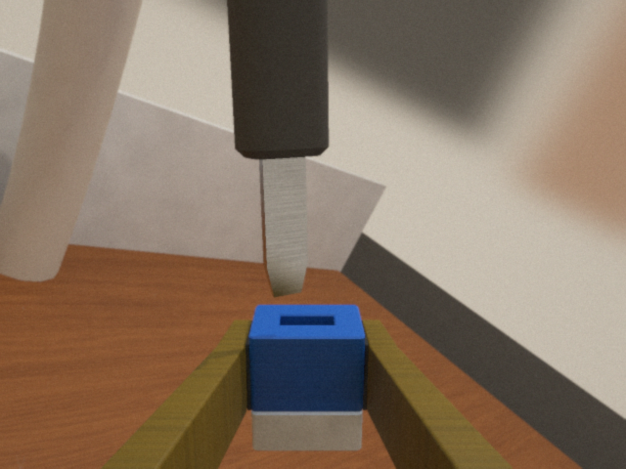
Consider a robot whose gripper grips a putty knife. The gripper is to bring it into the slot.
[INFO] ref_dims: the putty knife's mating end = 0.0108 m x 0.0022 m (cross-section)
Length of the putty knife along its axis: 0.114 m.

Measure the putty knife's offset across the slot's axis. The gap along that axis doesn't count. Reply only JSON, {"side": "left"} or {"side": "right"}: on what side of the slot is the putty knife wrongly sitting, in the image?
{"side": "left"}

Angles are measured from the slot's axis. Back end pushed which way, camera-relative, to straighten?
Toward the camera.

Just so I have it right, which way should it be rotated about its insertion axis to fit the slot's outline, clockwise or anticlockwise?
Clockwise

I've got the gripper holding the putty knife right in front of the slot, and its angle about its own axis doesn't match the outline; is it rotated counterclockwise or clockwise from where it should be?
It's rotated 27.0° counterclockwise from where it should be.

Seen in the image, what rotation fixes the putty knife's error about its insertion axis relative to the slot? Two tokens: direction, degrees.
clockwise 27.0

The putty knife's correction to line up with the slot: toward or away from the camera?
Away

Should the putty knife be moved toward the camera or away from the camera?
away from the camera

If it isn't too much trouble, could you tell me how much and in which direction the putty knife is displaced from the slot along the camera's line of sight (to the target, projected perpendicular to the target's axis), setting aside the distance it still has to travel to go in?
7.9 mm toward the camera
